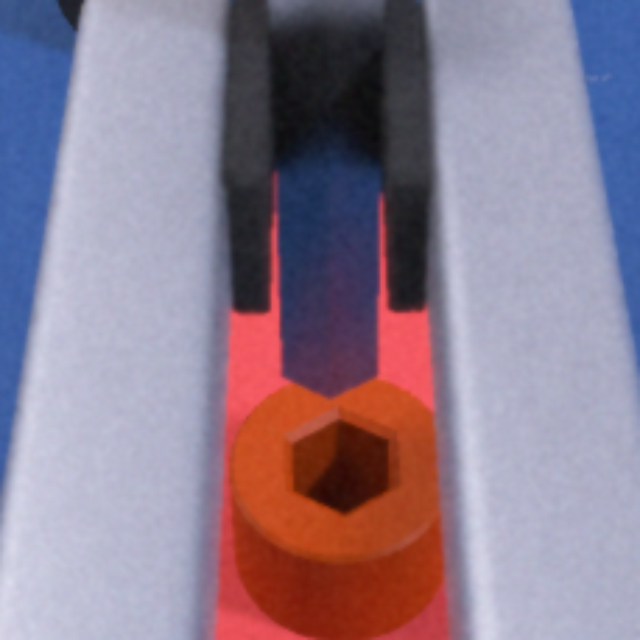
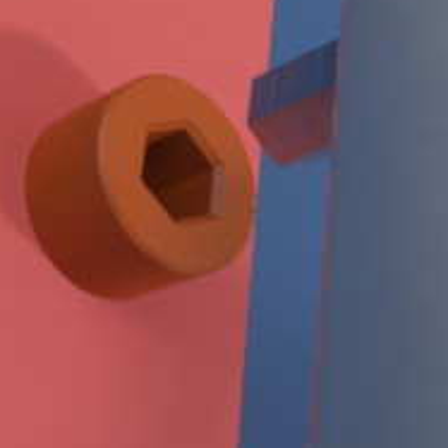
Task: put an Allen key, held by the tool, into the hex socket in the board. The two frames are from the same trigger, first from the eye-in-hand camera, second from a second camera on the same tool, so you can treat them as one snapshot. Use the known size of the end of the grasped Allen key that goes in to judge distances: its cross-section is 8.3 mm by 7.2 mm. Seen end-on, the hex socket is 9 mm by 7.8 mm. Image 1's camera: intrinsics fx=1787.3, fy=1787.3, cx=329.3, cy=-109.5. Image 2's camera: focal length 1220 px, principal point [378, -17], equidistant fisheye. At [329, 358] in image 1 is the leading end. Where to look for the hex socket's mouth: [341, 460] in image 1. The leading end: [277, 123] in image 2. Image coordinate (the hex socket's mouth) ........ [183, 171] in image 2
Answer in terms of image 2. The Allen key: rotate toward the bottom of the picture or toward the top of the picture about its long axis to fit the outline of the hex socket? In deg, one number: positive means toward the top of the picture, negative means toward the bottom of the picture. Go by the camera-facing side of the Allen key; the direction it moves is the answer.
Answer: -2
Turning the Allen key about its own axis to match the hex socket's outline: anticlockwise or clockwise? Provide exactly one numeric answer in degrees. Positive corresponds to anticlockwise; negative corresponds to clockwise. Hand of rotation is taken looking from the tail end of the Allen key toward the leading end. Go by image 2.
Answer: 2
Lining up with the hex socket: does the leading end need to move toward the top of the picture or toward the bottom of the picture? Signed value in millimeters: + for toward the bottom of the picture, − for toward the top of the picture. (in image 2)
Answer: 0.6
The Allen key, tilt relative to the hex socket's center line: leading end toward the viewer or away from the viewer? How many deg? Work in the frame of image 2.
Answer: 0°
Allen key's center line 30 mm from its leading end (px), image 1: [326, 55]
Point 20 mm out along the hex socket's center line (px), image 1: [341, 287]
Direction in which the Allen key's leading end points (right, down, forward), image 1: [0.01, 0.81, 0.58]
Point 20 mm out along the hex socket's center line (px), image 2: [360, 95]
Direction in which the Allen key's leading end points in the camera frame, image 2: [-0.76, 0.38, 0.53]
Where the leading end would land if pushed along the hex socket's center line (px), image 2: [176, 167]
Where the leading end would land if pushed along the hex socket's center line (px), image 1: [330, 459]
